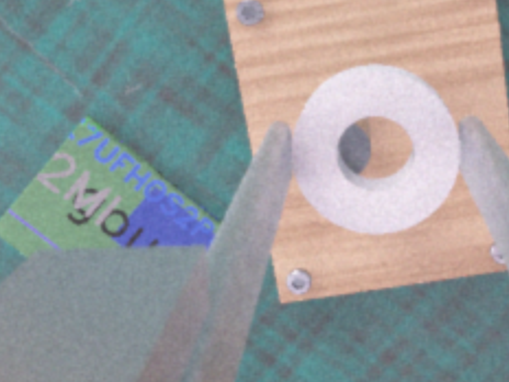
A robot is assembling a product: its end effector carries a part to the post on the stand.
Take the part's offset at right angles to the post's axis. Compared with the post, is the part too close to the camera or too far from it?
Too close
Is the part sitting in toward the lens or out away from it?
in
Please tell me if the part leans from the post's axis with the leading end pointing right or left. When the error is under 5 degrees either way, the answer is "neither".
neither
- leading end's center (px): (375, 143)
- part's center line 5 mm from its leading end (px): (375, 151)
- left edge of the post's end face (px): (308, 151)
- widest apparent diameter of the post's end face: 63 px
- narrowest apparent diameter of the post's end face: 60 px
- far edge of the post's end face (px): (340, 180)
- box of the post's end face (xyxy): [308, 120, 371, 180]
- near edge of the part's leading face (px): (374, 64)
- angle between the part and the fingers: 2.0 degrees
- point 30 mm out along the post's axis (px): (335, 205)
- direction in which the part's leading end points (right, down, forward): [0.03, -0.19, 0.98]
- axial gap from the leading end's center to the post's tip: 1.7 mm
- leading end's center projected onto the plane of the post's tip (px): (375, 141)
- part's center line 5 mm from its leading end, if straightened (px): (376, 150)
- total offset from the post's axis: 7.2 mm
